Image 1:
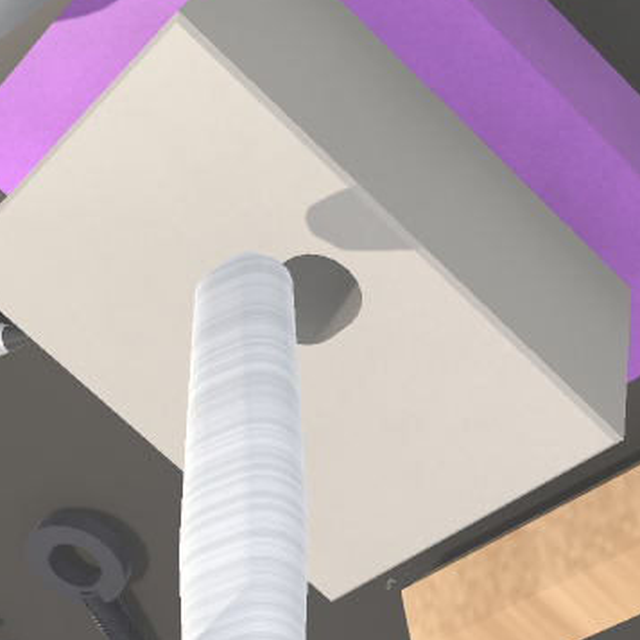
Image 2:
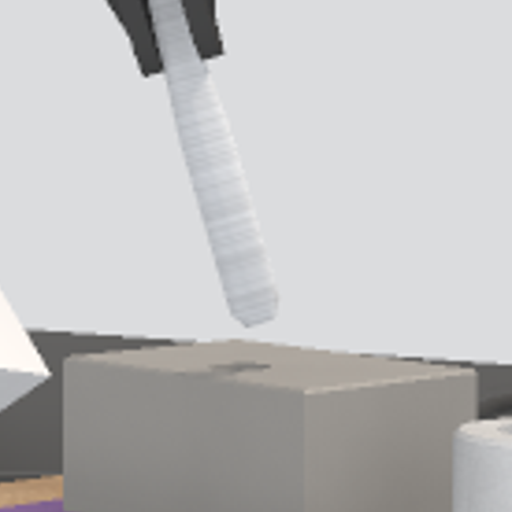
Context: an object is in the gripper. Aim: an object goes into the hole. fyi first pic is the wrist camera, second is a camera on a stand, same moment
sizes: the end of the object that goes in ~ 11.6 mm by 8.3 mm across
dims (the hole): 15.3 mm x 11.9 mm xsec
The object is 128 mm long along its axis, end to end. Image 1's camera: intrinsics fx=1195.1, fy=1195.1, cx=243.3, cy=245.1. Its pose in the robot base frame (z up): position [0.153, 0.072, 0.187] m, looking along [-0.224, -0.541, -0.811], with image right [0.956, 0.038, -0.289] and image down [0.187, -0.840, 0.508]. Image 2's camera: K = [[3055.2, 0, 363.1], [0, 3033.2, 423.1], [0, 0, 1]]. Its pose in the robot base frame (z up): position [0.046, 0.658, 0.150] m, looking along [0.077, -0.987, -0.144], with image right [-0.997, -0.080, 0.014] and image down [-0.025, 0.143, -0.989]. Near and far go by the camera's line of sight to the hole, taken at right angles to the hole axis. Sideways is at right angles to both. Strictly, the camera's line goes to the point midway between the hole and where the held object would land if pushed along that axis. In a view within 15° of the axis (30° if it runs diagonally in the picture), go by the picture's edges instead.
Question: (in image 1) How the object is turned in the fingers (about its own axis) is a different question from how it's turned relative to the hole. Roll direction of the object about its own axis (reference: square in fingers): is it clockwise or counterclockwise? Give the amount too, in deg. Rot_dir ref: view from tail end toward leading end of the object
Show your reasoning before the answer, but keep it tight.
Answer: Across its leading end, its midline runs from [217, 283] to [270, 260]
Square in the fingers, that would run from [214, 271] to [273, 271]
So it's rolled about 28° counterclockwise
Answer: 28° counterclockwise
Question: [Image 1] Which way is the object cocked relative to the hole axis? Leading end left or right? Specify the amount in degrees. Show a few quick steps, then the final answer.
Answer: Leading end at [243, 271]
30 mm back along its center line: [243, 444]
If it were straight, that would be at [154, 433]
The difference has a component of 84.4 px right
At about 10.32 px/mm, that's 84.4 / 10.32 = 8.2 mm
Its tail end leans asin(8.2 / 30) = 16° that way, so its leading end points left
Answer: 16° left
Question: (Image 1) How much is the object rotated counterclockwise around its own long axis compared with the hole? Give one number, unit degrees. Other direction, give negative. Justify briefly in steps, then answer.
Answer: Across its leading end, its midline runs from [217, 283] to [270, 260]
Matched to the hole, that would run from [224, 290] to [263, 253]
So it's rolled about 21° clockwise
Answer: -21
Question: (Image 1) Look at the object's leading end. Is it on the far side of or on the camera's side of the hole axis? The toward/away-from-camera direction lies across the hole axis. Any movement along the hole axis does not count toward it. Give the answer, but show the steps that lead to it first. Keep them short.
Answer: Image 1: leading end at [243, 271], hole at [307, 300]
Image 2: leading end at [260, 323], hole at [239, 367]
Let g be the gap along the axis, d the offset away from image 1's camera, and s the offset to the right in image 1
s ≈ -8.6 mm
In image 1 it looks 0.0 mm out along the axis: 0.6 g + 0.8 d + 0.04 s = 0.0
In image 2 it looks 9.8 mm out along the axis: 0.99 g + 0.11 d + 0.05 s = 9.8
Solving: g = 11.2 mm, d = -8.0 mm
Answer: Camera's side
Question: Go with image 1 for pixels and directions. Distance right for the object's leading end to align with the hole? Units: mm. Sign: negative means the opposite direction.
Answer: 8.6
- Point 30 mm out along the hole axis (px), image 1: [239, 451]
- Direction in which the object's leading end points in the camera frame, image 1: [0.00, -0.54, 0.84]
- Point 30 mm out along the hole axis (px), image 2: [240, 234]
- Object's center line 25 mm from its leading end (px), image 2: [228, 214]
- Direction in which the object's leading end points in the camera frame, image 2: [0.28, 0.95, 0.12]
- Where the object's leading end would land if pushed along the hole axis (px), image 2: [259, 373]
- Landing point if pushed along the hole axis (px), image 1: [269, 224]
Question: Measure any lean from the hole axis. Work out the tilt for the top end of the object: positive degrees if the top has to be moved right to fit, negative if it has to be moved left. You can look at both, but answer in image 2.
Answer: +17°
